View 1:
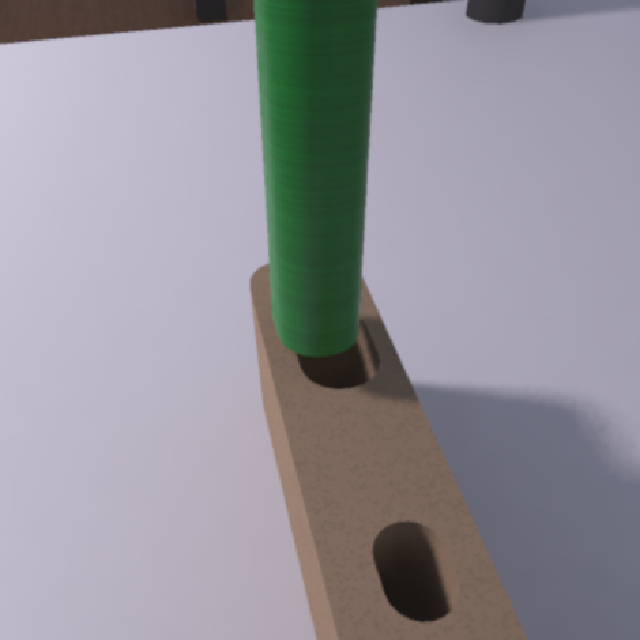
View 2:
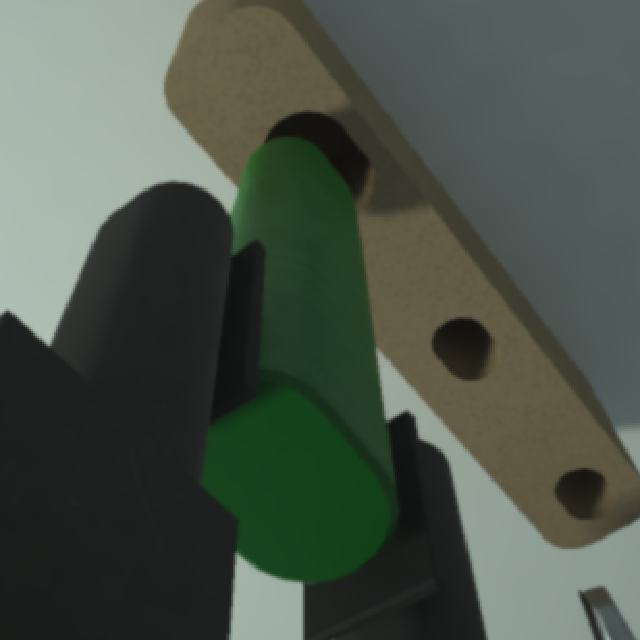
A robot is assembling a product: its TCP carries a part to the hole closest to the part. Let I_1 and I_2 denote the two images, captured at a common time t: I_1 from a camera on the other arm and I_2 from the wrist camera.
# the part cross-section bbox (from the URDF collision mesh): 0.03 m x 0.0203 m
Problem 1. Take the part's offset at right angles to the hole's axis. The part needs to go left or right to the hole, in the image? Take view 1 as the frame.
Right
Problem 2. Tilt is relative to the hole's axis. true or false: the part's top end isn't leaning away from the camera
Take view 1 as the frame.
false
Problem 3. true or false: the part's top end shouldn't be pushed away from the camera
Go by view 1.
true
